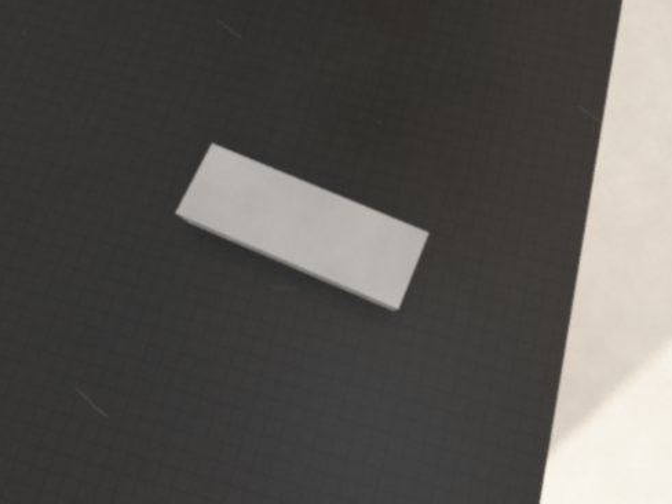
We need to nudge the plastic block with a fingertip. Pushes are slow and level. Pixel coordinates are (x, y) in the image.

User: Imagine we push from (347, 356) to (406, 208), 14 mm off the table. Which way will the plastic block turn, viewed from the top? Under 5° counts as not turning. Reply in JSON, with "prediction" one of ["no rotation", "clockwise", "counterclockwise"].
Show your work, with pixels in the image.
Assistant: In the image, it goes mostly up.
The center of mass is at (303, 227).
The push's line passes right of the center of mass.
Pushing up, right of the center of mass, turns it counterclockwise.
Answer: {"prediction": "counterclockwise"}
